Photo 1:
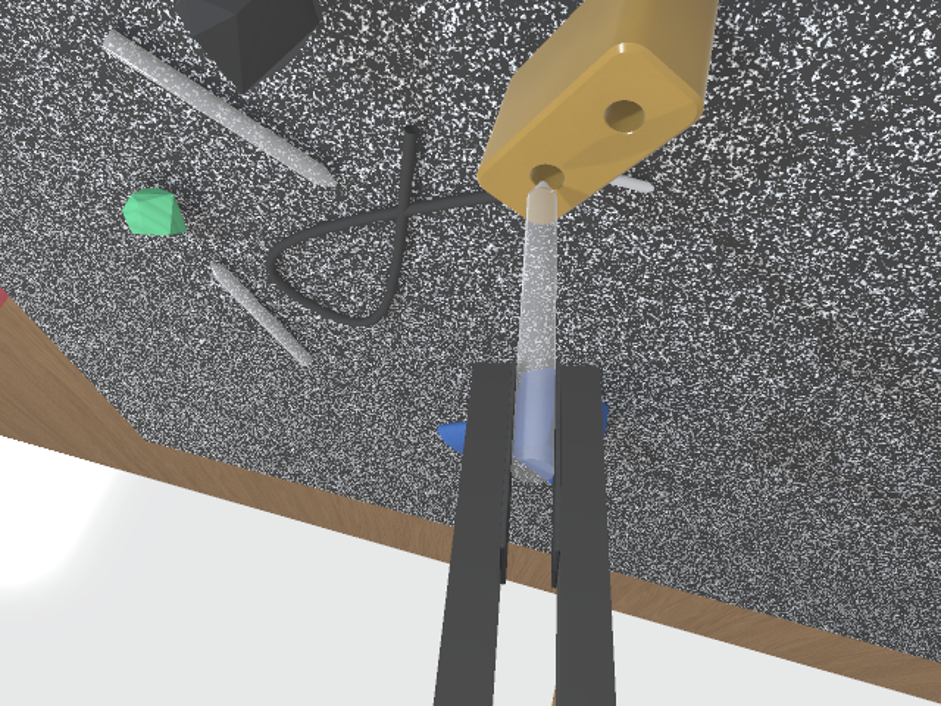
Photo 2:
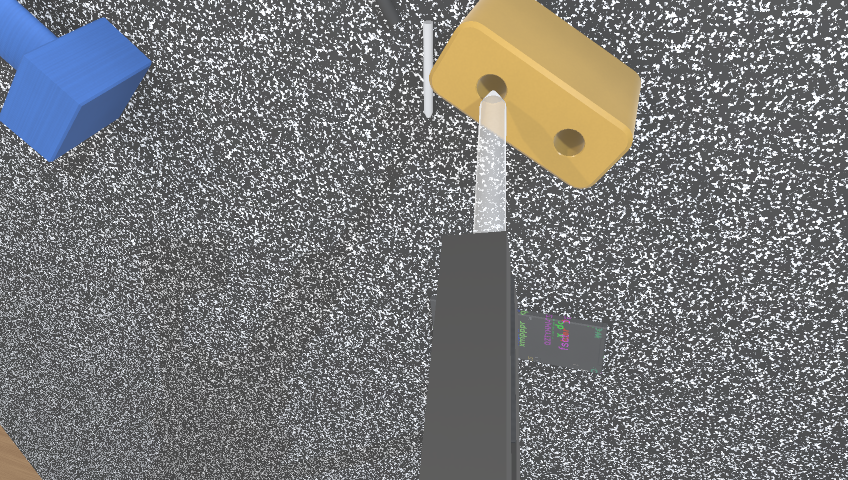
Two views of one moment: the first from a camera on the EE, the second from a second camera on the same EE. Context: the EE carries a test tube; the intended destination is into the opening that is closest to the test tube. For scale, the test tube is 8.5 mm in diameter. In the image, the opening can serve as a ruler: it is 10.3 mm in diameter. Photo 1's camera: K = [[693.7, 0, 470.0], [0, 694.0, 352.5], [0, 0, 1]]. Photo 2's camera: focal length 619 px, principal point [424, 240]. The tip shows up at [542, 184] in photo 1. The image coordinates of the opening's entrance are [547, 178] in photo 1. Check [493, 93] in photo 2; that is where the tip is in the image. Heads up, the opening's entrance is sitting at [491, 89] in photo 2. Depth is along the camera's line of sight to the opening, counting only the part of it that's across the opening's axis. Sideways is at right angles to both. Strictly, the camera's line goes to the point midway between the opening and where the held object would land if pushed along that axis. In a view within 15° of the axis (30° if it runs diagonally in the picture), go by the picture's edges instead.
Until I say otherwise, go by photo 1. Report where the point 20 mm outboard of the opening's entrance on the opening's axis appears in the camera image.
[533, 228]

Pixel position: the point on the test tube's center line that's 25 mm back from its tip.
[540, 237]

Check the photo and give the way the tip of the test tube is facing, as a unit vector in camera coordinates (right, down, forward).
[0.09, -0.73, 0.68]

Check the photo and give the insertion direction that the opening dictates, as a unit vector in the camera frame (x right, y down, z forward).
[0.26, -0.83, 0.49]

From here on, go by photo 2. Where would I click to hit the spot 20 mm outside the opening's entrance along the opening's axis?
[476, 116]

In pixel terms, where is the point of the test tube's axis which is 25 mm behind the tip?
[492, 140]

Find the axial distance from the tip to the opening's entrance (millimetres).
4

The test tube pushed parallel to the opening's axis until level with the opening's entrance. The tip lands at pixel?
[496, 87]

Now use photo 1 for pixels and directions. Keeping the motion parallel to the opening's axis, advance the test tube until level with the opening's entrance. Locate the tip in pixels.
[545, 173]

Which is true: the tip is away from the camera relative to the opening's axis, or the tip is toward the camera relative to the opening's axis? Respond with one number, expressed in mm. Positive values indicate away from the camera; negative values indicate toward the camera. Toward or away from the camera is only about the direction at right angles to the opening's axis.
-2

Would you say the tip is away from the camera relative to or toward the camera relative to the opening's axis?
Toward

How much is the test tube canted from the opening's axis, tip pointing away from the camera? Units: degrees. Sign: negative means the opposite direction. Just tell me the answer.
14
